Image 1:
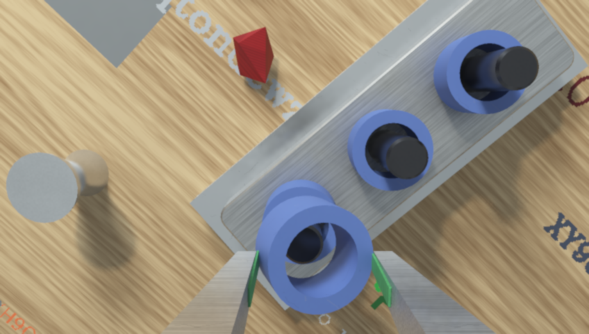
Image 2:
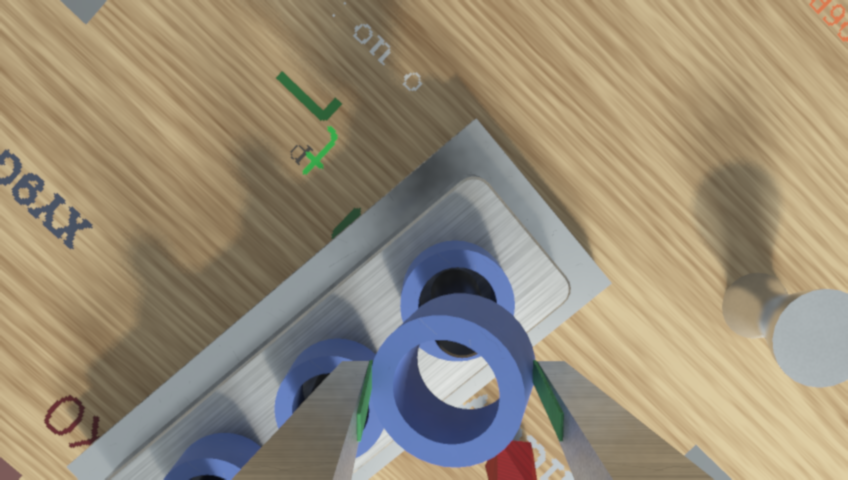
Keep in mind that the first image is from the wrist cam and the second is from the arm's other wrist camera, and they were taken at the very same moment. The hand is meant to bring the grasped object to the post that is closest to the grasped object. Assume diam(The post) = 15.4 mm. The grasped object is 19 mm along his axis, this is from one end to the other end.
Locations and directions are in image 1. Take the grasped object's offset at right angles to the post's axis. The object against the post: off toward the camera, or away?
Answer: toward the camera
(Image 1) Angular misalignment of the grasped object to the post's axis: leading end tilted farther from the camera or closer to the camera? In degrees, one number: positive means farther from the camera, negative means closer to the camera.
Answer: +1
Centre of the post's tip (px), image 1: x=302, y=244
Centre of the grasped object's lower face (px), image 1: x=303, y=244
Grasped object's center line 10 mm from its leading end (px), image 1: x=313, y=252
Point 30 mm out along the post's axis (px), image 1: x=304, y=273
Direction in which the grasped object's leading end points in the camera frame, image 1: [-0.27, -0.09, 0.96]
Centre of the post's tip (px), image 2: x=462, y=330
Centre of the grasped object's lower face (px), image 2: x=464, y=362
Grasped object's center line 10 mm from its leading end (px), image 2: x=454, y=377
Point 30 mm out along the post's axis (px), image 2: x=470, y=367
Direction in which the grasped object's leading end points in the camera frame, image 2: [0.27, -0.17, 0.95]
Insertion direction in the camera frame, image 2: [0.00, -0.14, 0.99]
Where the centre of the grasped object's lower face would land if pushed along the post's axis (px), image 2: x=461, y=346
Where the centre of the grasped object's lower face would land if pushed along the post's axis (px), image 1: x=303, y=233
